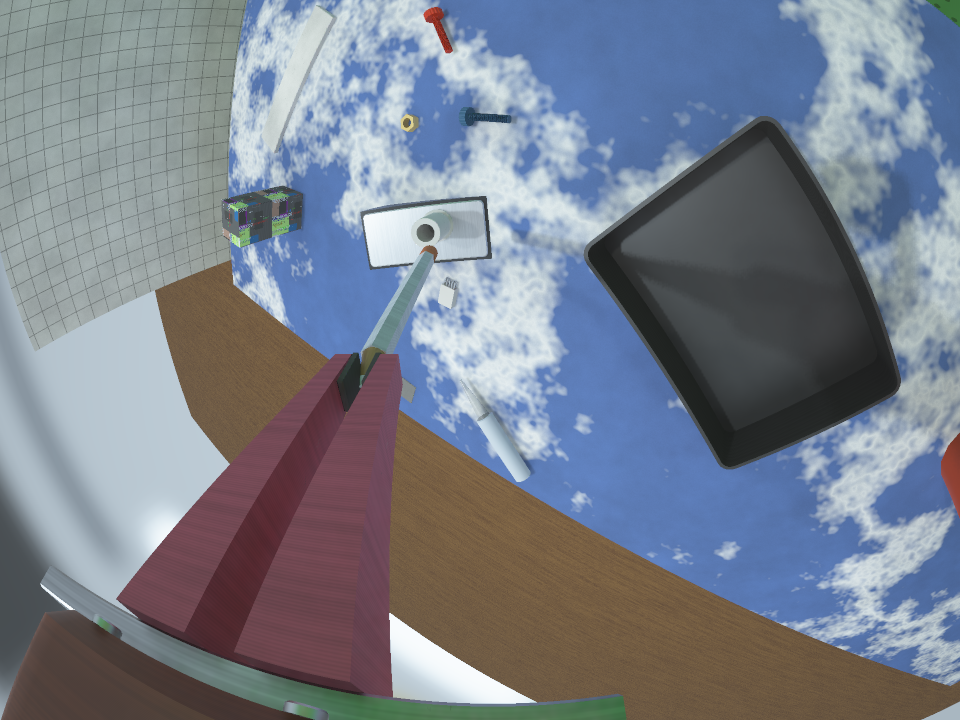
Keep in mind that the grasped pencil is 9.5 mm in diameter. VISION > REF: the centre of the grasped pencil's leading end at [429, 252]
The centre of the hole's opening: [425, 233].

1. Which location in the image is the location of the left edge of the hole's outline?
[416, 233]
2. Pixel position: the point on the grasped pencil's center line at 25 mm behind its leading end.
[422, 265]
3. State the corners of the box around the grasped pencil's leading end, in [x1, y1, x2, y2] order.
[423, 246, 436, 258]
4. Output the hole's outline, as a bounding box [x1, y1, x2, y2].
[416, 223, 434, 242]
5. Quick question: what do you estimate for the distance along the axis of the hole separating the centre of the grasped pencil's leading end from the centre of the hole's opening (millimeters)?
31
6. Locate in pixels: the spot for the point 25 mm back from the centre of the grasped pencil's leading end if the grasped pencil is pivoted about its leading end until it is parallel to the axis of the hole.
[418, 262]
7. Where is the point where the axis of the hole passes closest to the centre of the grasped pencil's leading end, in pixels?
[412, 241]
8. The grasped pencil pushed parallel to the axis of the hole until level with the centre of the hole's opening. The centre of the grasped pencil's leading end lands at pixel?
[440, 242]
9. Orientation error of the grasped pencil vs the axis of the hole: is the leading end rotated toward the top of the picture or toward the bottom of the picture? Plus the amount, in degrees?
4° up
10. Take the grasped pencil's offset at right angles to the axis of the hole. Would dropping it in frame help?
No
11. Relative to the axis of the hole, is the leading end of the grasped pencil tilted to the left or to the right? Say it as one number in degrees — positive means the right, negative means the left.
-5
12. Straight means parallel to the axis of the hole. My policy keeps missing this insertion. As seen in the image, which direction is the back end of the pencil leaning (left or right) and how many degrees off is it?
Right, 5 degrees
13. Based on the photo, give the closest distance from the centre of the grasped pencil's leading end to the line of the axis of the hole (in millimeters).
12
